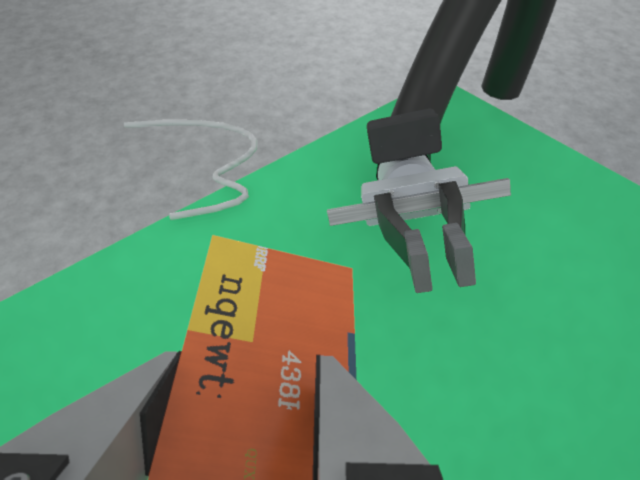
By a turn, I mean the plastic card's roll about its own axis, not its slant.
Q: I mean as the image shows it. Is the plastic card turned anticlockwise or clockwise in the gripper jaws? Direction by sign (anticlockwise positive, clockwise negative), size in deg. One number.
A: -18
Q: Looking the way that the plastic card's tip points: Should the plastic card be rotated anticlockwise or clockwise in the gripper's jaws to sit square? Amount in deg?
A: anticlockwise, 18 degrees
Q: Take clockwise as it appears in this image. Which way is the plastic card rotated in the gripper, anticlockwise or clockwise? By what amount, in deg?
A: clockwise, 18 degrees
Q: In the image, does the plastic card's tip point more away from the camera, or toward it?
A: away
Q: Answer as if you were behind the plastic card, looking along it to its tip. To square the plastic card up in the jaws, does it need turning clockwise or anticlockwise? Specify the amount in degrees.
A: anticlockwise, 18 degrees
